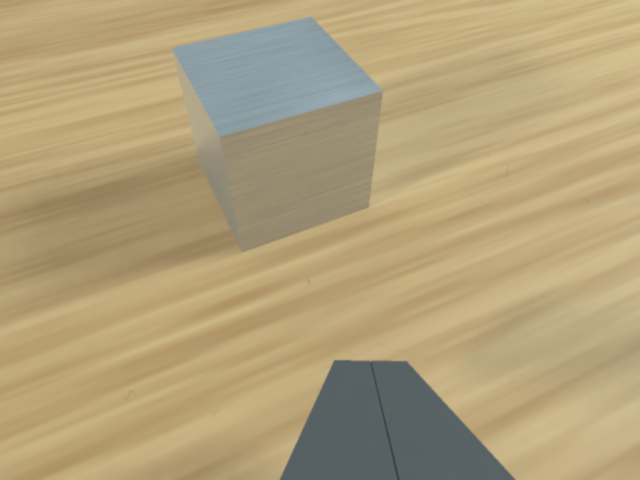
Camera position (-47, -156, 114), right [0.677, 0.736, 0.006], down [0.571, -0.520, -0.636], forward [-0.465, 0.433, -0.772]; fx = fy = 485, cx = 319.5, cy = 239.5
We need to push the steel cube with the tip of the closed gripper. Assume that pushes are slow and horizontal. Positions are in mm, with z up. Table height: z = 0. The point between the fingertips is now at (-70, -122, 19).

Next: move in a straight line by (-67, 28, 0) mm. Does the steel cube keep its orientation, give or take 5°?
No

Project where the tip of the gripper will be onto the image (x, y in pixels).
(270, 161)

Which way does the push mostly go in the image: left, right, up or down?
up

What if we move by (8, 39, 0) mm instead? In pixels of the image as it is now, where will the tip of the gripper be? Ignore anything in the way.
(510, 301)

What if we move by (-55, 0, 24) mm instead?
(195, 161)

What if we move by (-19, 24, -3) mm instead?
(378, 274)
